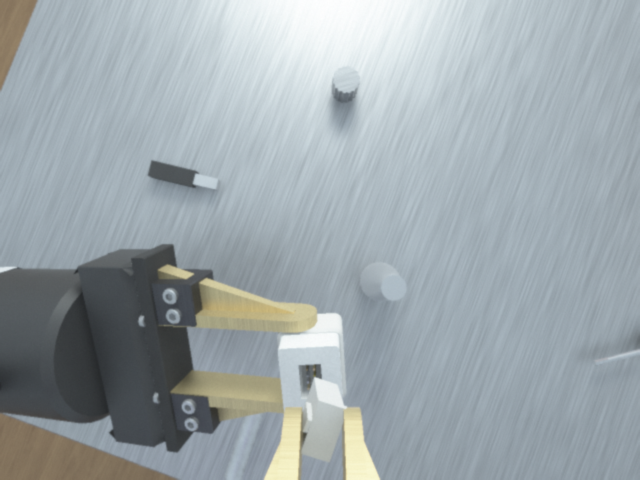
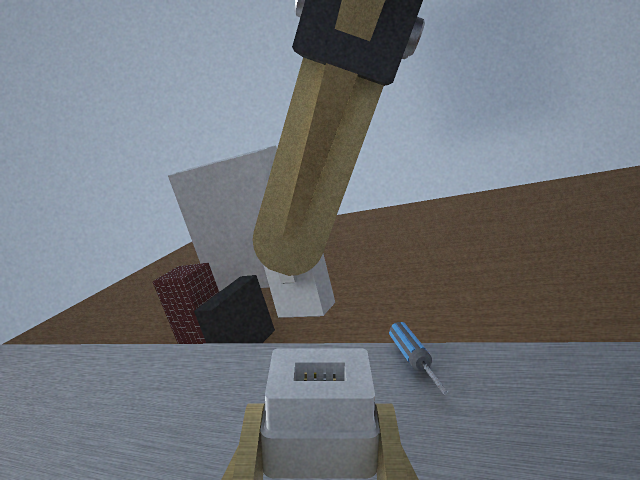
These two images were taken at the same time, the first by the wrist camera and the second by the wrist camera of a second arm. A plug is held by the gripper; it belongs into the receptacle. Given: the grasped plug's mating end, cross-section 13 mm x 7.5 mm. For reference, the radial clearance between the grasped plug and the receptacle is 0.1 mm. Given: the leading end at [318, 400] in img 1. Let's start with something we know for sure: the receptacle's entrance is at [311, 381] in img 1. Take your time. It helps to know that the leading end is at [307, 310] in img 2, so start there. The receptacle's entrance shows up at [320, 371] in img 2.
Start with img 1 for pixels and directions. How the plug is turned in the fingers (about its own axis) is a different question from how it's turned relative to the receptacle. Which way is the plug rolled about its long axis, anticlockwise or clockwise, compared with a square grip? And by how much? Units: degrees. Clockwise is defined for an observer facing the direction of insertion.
Clockwise, 19 degrees

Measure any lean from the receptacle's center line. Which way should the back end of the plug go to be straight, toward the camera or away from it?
Away from the camera, by 14°.

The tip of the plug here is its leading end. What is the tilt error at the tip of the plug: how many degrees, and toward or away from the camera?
14° away from the camera

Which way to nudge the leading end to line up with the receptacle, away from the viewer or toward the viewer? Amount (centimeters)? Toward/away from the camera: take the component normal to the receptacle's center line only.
Away, 0.37 cm

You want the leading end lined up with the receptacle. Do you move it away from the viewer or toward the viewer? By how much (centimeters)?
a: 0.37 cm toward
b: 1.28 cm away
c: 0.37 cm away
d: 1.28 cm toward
c

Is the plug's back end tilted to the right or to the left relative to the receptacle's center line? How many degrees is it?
Right, 4 degrees

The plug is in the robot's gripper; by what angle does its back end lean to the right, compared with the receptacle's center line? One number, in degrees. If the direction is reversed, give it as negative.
4

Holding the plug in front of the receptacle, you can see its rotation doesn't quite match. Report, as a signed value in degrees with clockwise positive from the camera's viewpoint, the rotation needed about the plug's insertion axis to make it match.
-24 degrees

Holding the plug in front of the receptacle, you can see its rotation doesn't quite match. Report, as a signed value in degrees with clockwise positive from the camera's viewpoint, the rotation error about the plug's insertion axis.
+24 degrees

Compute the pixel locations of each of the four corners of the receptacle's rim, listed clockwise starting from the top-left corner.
[298, 365], [320, 363], [323, 397], [301, 399]

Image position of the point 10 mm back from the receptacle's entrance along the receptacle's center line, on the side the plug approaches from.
[309, 399]

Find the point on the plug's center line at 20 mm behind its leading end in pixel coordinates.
[323, 429]

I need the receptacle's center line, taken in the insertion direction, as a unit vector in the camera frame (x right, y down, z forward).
[0.02, -0.25, 0.97]

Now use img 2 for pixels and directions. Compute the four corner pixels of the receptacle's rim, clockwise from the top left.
[295, 362], [344, 362], [346, 380], [293, 380]

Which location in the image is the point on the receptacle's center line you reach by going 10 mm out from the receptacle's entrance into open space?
[320, 337]

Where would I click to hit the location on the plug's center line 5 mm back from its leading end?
[302, 292]

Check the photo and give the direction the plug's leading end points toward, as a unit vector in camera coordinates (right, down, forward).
[0.23, 0.95, 0.22]

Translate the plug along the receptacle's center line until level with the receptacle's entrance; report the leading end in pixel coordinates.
[307, 363]

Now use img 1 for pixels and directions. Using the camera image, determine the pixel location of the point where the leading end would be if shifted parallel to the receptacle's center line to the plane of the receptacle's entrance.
[320, 372]
